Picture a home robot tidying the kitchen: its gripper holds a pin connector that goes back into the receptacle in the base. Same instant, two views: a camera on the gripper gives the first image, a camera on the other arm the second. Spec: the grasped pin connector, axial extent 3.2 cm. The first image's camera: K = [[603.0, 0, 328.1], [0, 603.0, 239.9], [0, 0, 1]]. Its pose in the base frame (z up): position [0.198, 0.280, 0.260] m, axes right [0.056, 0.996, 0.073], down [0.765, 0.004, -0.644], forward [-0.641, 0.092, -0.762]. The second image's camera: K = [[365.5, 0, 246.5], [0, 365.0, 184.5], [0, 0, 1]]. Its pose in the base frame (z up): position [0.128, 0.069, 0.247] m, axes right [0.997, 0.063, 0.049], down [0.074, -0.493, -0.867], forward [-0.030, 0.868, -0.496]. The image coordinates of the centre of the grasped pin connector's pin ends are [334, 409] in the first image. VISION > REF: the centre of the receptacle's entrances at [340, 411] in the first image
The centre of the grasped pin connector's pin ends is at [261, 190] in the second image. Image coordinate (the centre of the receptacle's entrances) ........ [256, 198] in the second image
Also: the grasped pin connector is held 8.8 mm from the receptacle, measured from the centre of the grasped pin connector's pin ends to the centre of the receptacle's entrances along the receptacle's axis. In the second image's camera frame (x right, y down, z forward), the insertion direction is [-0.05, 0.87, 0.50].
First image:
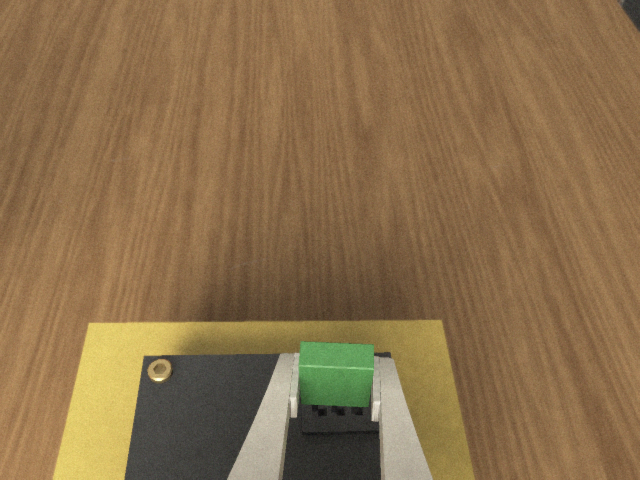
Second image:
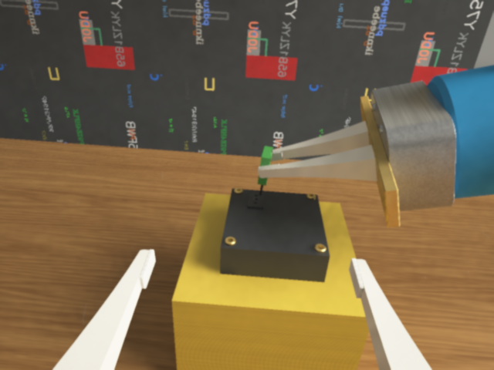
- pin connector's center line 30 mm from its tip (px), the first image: [336, 358]
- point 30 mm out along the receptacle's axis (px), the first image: [351, 357]
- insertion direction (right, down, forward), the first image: [-0.07, 0.64, 0.76]
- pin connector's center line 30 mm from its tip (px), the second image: [266, 154]
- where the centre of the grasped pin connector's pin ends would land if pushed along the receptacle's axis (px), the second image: [260, 201]
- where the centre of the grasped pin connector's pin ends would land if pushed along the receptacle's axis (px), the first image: [331, 423]
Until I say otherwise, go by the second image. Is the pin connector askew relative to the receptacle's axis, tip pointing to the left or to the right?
left
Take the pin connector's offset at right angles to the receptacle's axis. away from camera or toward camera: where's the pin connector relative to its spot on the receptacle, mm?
toward camera, 3 mm
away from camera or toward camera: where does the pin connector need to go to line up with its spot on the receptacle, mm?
away from camera, 3 mm
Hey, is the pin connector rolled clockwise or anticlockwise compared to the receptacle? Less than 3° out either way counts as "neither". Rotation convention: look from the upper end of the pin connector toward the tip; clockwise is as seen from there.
clockwise
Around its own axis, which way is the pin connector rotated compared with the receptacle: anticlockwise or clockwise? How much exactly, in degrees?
clockwise, 6°
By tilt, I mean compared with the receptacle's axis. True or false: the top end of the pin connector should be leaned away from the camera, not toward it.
True
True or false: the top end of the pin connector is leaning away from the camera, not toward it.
False
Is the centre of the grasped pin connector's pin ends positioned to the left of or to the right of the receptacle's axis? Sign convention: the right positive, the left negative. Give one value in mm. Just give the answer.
3
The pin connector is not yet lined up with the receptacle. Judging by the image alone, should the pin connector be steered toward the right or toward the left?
Toward the left
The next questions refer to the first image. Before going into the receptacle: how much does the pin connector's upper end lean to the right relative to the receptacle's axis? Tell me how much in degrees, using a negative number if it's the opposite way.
-3
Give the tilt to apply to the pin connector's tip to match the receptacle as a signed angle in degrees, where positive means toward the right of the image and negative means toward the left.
-3°
